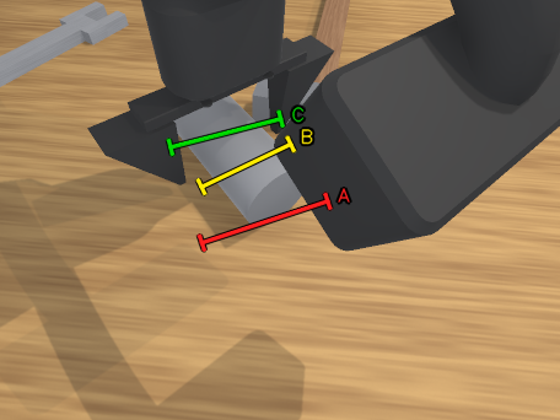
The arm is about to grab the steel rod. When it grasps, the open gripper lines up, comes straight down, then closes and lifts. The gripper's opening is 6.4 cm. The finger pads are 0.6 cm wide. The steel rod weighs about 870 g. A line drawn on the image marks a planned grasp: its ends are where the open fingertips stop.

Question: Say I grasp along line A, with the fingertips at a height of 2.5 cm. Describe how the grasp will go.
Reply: The fingers miss it, and close on air.
